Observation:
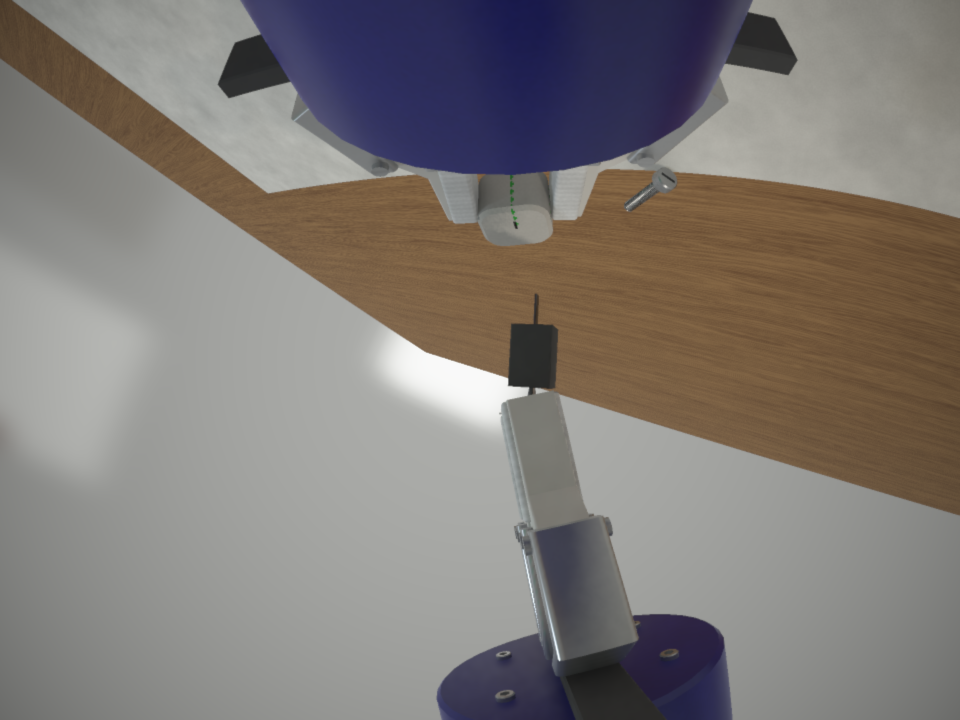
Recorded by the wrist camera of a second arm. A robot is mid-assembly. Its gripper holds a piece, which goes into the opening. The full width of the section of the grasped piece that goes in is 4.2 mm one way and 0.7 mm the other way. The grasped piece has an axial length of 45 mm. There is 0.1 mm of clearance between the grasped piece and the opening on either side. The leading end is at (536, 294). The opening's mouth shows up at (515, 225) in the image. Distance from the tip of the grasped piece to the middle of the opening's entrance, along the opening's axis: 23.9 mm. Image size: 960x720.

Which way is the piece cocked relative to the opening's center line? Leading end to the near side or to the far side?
Near side

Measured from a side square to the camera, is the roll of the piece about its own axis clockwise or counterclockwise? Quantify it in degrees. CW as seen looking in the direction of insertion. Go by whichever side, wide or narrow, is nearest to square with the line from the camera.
Can't tell exactly from this view: somewhere between 14° clockwise and 18° counterclockwise. A closer look or another angle would help.

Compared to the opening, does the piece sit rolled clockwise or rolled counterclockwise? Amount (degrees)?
Hard to tell from this view: somewhere between 16° clockwise and 15° counterclockwise. A closer look or another angle would help.

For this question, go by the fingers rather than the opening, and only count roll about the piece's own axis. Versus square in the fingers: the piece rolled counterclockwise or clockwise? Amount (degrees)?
Can't tell exactly from this view: somewhere between 5° counterclockwise and 36° counterclockwise. I'd look again from closer, or from another side.

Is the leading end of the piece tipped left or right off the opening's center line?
Right

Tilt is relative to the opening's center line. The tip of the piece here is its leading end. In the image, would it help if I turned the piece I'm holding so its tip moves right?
No

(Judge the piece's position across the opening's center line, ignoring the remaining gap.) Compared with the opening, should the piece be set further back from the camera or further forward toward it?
Further forward

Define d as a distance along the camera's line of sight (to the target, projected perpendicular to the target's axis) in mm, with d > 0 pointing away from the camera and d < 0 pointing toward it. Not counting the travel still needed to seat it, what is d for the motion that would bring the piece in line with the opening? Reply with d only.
-1.0

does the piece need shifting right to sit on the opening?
no

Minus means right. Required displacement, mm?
6.0 mm

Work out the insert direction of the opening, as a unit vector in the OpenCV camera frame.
[0.03, -0.95, 0.31]

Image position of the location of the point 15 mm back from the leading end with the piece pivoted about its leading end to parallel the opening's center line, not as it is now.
(537, 343)

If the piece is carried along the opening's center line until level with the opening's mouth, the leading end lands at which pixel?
(534, 226)

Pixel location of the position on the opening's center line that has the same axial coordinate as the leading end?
(516, 293)
